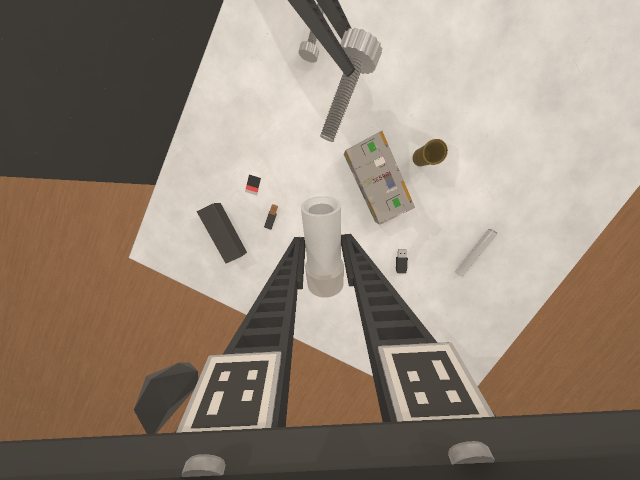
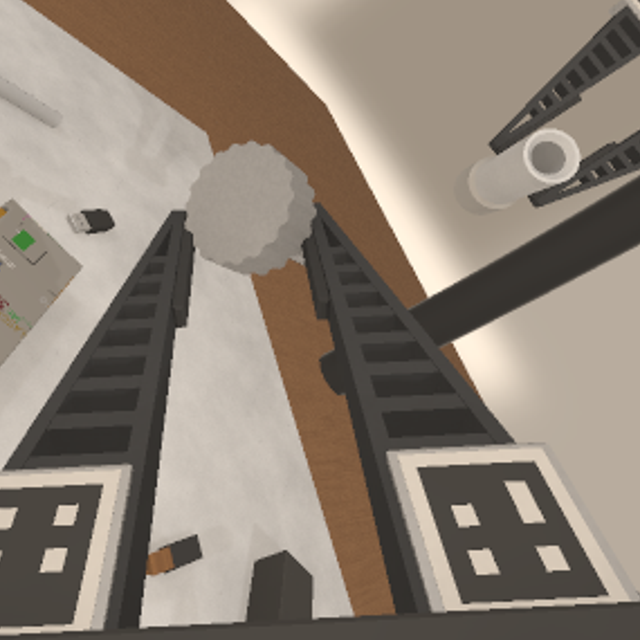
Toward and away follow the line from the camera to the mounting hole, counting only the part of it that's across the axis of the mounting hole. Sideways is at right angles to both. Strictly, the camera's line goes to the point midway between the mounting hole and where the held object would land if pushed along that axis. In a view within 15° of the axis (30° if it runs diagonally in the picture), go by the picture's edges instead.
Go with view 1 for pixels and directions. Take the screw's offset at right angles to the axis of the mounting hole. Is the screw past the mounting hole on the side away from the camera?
Yes
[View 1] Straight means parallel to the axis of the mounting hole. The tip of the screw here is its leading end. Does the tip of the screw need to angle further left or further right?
Further right
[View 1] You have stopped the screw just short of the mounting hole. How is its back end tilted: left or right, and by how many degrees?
Right, 25°
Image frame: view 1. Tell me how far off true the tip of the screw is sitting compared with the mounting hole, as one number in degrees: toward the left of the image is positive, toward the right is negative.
25°
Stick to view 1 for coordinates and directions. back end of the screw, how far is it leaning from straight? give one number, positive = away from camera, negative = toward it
+23°
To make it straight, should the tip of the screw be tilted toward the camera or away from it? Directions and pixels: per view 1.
The tip should be tilted 23° away from the camera.
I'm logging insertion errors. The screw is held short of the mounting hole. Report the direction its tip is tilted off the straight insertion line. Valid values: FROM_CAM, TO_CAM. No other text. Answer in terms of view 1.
TO_CAM
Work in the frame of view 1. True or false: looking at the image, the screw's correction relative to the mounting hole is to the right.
False
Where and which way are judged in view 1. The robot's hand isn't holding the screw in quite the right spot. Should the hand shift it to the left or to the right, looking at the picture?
It should shift it to the left.
